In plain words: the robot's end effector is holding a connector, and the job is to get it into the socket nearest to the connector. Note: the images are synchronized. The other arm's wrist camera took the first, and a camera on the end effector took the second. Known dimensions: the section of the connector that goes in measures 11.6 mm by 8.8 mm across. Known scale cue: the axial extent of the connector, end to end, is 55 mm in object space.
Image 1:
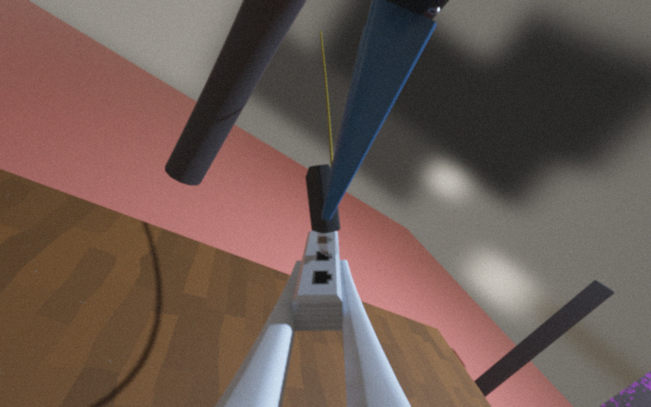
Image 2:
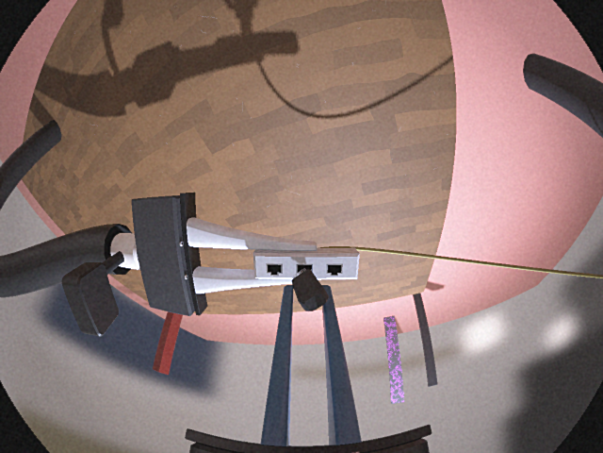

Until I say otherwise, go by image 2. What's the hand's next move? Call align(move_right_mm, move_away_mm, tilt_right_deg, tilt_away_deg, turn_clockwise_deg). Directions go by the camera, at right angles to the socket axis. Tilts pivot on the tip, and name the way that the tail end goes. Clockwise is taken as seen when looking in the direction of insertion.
align(3.0, -3.9, -9, 5, 32)
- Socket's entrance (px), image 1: (322, 255)
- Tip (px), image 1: (328, 253)
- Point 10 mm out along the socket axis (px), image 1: (321, 241)
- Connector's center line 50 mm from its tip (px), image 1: (319, 173)
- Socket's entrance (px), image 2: (304, 269)
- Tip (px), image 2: (301, 274)
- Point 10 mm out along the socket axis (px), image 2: (304, 273)
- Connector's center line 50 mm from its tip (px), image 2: (314, 299)
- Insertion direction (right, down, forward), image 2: [0.00, -0.17, 0.98]
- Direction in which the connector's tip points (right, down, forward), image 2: [-0.16, -0.09, 0.98]
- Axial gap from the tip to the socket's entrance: 2.7 mm
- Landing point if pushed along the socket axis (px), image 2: (301, 273)
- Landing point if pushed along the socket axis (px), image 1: (328, 257)

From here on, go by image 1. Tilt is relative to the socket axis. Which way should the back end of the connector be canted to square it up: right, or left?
It should be canted right.
